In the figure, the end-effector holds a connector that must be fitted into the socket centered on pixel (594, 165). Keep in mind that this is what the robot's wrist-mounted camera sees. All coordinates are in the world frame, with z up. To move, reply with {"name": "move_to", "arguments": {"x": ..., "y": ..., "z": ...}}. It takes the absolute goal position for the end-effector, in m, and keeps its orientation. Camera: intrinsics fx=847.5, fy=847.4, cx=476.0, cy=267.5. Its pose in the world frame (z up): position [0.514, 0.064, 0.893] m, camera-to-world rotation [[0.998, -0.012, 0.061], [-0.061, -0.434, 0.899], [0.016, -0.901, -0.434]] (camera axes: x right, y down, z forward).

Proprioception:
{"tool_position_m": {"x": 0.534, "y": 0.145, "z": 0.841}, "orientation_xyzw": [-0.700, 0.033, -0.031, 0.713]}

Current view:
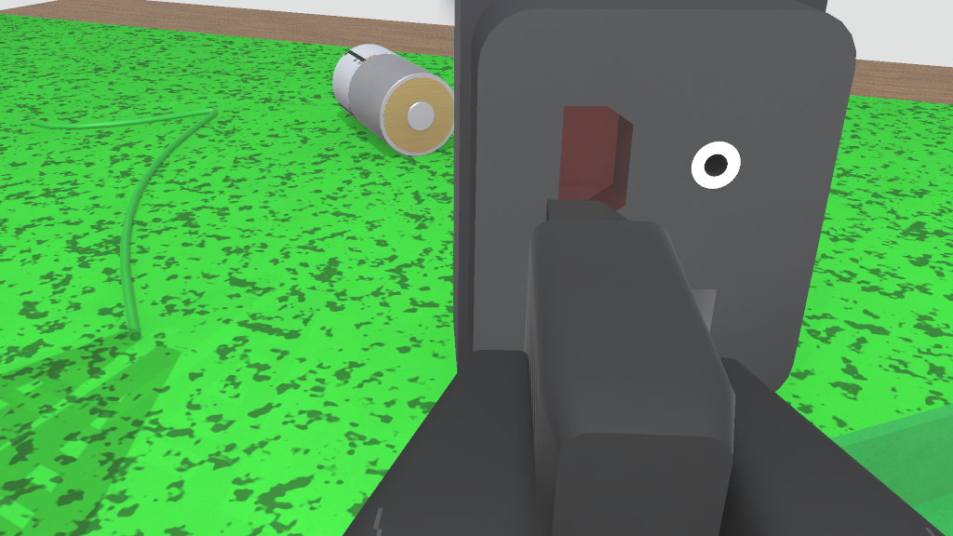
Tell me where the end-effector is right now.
{"x": 0.534, "y": 0.145, "z": 0.841}
